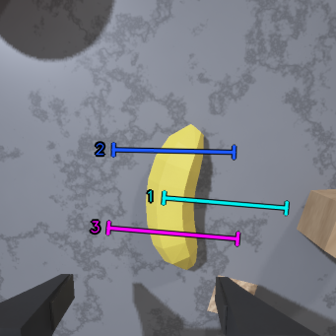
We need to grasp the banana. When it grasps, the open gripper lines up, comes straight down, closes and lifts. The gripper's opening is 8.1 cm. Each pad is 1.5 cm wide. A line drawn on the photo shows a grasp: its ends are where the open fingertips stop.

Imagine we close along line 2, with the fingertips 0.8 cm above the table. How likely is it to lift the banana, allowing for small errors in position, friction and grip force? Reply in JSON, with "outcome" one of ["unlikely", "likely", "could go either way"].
{"outcome": "likely"}
